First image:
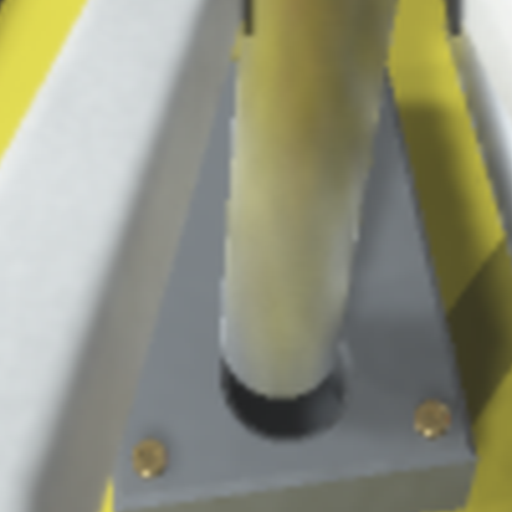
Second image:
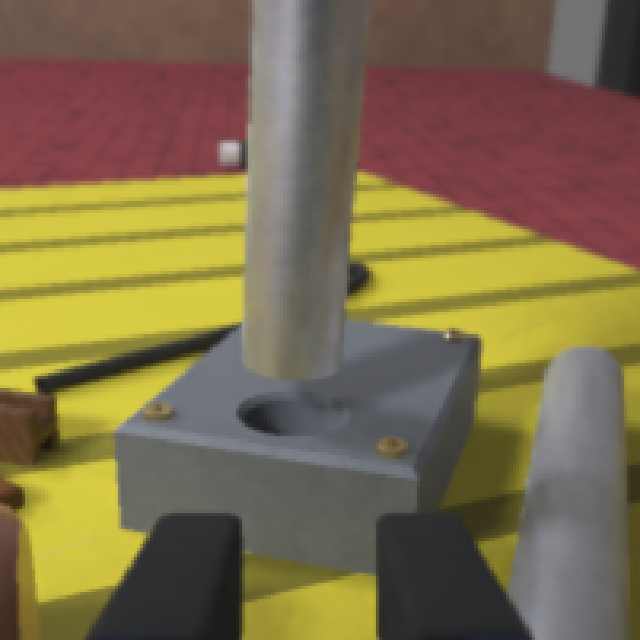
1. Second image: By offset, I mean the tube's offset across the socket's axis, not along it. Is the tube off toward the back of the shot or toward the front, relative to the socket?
Toward the back
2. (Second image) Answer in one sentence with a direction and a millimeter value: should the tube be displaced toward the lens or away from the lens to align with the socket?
It should be displaced 1.8 mm toward the lens.
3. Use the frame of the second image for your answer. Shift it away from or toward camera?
Toward
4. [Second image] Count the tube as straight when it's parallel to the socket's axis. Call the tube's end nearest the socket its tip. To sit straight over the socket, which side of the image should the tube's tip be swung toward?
Right
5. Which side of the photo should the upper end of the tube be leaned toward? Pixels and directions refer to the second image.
The left.
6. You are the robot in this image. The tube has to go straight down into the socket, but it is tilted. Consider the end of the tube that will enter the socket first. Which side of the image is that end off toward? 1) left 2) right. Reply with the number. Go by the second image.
1
